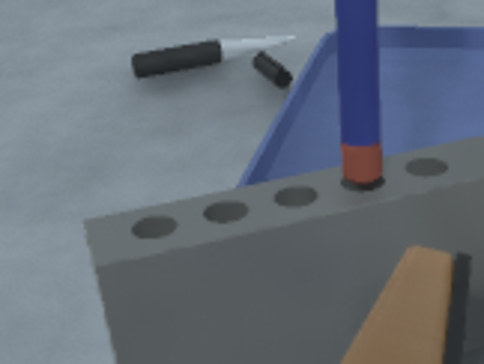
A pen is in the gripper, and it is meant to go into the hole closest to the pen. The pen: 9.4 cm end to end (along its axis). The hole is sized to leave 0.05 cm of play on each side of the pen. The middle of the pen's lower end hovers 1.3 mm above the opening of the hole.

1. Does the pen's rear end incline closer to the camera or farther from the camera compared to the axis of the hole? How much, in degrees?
0°

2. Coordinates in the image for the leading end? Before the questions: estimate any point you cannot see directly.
[362, 176]

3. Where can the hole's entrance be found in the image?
[362, 181]

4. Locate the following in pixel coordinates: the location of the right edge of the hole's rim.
[385, 180]

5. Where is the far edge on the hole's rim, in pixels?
[362, 171]

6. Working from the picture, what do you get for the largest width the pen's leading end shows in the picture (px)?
31

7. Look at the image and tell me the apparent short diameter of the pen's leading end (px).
14

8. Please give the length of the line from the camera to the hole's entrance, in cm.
20.5 cm

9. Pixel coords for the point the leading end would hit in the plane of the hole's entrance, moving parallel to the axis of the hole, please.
[362, 181]
